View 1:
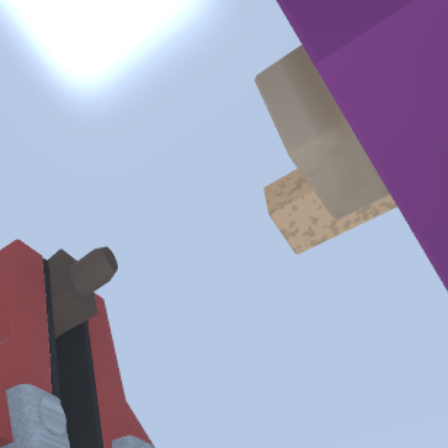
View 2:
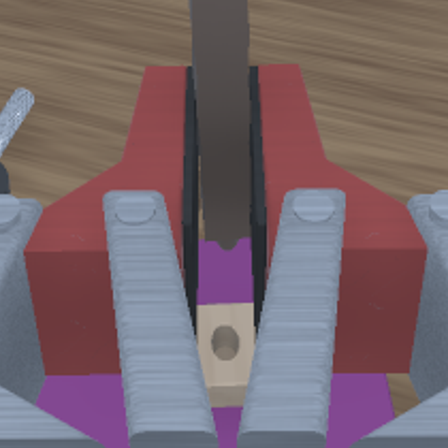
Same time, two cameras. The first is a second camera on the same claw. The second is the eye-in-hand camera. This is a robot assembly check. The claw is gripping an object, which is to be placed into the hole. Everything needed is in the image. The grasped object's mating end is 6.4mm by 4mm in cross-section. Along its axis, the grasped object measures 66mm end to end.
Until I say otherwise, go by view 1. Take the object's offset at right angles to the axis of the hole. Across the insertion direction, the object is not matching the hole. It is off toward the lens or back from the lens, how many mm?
Toward the lens, 1 mm.
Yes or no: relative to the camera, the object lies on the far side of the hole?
No
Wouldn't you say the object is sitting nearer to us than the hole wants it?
Yes
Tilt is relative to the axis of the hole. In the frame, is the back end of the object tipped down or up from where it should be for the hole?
down
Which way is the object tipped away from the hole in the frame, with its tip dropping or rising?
rising
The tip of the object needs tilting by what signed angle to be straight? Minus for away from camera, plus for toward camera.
+3°
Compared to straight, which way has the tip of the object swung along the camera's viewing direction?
Away from the camera
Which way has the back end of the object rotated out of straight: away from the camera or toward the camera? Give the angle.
Toward the camera, 3°
